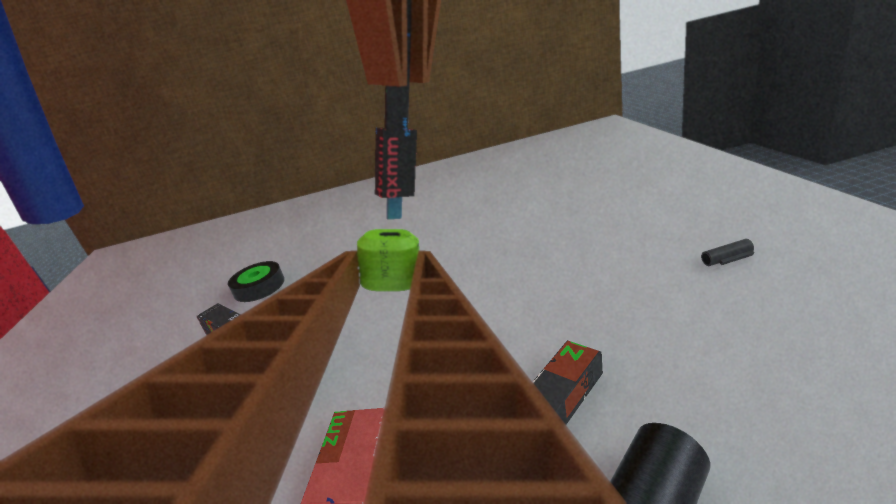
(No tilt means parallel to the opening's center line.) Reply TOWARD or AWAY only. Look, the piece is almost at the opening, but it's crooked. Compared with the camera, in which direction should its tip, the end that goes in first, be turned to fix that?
AWAY
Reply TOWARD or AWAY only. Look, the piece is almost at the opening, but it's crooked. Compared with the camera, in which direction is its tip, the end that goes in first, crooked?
TOWARD
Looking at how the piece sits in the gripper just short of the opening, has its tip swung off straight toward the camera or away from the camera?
Its tip has swung 6° toward the camera.
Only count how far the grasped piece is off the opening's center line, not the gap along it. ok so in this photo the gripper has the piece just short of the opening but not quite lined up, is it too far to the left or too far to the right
too far to the right
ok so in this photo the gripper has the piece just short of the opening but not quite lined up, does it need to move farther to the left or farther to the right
farther to the left
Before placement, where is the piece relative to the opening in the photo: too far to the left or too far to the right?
It's too far to the right.
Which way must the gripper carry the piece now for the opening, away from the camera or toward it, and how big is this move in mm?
Toward the camera, 11.2 mm.
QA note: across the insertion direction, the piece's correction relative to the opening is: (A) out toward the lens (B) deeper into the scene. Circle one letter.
A
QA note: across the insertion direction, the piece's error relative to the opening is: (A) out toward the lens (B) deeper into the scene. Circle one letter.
B
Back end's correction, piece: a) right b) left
b
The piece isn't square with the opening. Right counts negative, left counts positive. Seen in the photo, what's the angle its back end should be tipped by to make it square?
4°
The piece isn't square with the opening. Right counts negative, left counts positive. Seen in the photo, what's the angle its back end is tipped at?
-4°
